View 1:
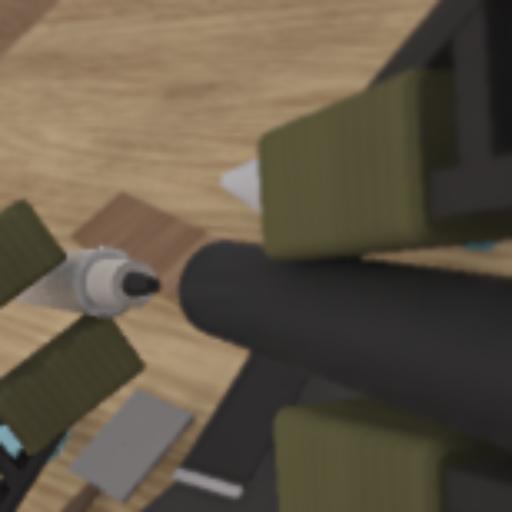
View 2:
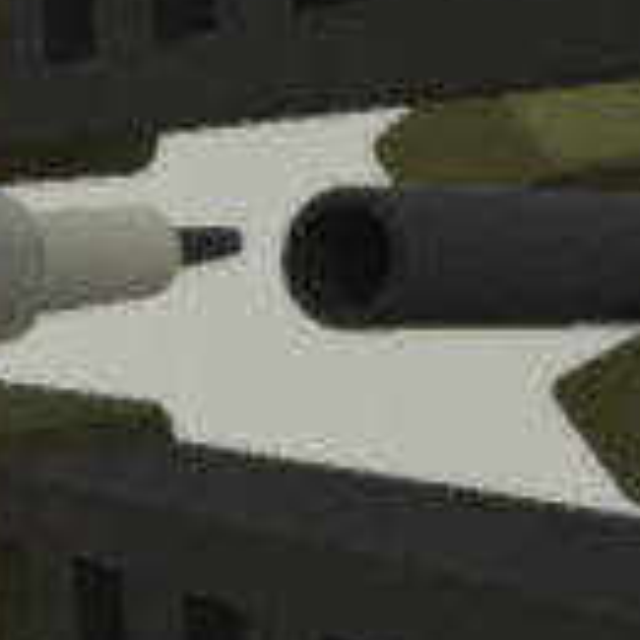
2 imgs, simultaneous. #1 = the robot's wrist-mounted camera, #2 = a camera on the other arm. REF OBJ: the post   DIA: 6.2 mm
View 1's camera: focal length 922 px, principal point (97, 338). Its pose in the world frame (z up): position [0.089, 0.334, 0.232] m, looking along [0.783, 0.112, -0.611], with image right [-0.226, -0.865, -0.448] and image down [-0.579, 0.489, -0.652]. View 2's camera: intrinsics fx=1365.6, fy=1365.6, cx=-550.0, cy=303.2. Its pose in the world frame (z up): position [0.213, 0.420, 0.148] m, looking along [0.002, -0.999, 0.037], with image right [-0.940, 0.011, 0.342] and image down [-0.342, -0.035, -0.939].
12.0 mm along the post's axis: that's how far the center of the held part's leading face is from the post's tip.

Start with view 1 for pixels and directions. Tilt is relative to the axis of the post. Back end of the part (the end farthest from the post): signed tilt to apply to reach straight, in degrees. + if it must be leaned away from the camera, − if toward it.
-2°
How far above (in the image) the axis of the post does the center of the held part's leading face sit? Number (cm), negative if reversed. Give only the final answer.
0.00
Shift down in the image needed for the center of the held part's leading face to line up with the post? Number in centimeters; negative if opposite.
0.00
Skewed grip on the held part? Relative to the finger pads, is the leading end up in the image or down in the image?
Up
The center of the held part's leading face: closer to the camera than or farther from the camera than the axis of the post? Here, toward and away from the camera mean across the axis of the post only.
Farther
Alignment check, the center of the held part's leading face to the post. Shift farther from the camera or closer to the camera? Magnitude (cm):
Closer, 0.30 cm
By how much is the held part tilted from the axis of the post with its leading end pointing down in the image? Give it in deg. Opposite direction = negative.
-5
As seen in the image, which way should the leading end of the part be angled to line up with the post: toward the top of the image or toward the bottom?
bottom
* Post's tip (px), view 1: (153, 285)
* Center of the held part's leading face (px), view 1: (222, 288)
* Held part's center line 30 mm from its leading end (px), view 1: (410, 335)
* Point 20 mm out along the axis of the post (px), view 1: (226, 288)
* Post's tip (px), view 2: (231, 242)
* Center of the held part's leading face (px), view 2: (342, 257)
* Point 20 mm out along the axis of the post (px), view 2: (463, 218)
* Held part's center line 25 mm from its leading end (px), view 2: (611, 259)
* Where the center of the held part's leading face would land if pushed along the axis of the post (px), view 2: (200, 273)
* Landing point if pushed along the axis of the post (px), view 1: (179, 286)
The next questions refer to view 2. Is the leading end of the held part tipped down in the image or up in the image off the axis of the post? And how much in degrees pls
Up, 5 deg
